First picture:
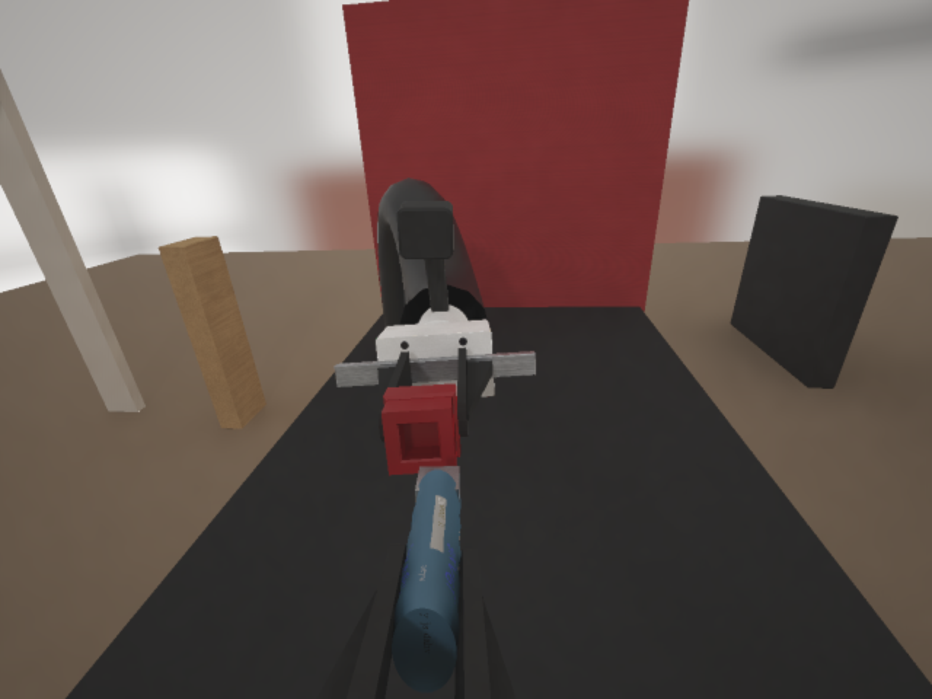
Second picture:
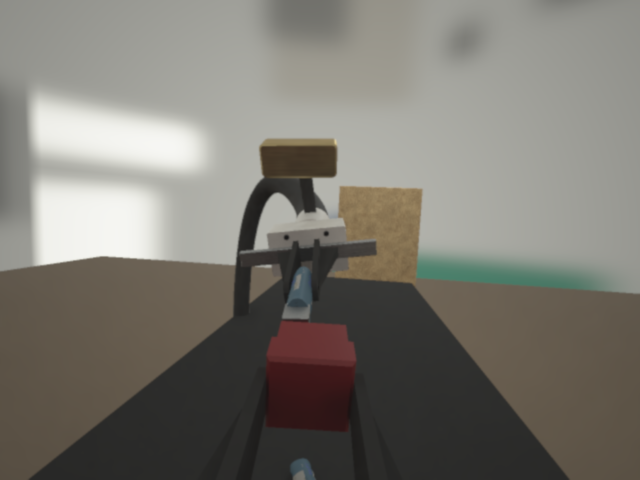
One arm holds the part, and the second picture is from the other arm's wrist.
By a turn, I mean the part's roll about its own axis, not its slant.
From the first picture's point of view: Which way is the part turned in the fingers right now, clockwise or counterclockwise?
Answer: counterclockwise
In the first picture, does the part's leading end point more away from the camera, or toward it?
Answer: away
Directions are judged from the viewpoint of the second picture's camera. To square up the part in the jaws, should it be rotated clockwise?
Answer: no
